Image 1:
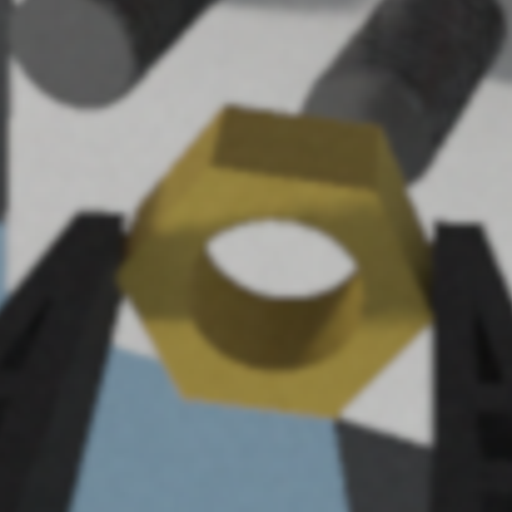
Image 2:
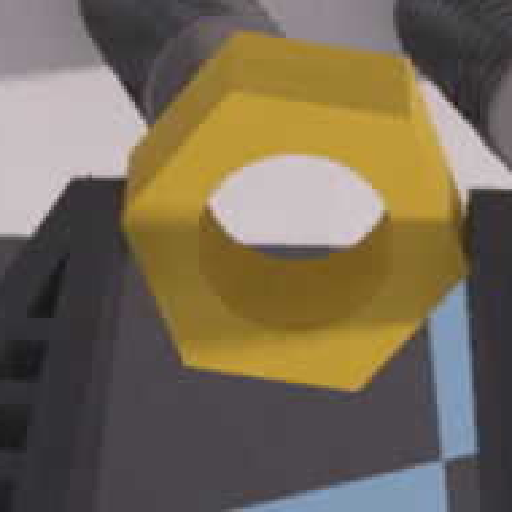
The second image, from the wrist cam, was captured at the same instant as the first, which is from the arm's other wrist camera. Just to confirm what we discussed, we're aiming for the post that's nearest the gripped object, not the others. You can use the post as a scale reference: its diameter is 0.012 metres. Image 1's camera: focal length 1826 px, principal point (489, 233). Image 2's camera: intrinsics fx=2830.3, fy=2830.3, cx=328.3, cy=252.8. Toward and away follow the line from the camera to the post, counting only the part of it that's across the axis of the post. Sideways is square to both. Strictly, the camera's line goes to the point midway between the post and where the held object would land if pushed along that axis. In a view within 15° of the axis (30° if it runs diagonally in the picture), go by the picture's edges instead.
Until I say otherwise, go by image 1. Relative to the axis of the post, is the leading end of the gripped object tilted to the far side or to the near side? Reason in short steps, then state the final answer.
Leading end at (286, 226)
10 mm back along its center line: (275, 297)
If it were straight, that would be at (235, 297)
The difference has a component of 19.0 px to the near side
At about 10.98 px/mm, that's 19.0 / 10.98 = 1.7 mm
Its tail end leans asin(1.7 / 10) = 10° that way, so its leading end points to the far side
Answer: far side
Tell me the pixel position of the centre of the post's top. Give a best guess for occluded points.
(363, 137)
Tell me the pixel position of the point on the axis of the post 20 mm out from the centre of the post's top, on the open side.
(273, 264)
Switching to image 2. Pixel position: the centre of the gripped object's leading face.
(297, 176)
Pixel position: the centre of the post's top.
(226, 95)
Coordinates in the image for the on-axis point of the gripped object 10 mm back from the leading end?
(295, 243)
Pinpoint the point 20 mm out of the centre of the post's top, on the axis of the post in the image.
(304, 207)
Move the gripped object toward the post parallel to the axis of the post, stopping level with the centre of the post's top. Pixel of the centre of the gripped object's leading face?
(239, 95)
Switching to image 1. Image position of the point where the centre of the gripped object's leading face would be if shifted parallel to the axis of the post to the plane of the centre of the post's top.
(352, 134)
